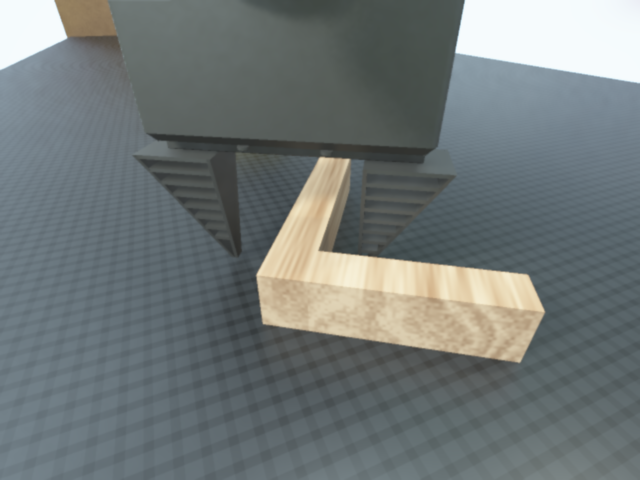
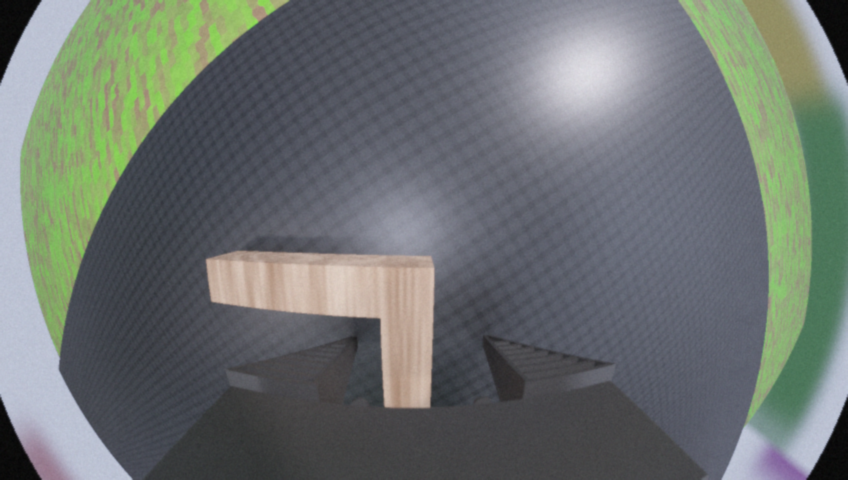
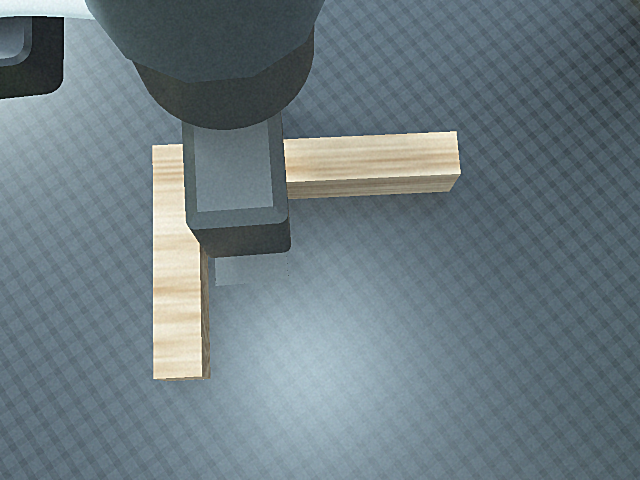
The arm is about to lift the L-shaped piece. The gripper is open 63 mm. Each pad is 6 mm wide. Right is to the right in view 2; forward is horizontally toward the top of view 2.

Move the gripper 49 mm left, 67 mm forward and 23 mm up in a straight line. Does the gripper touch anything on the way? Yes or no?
Yes
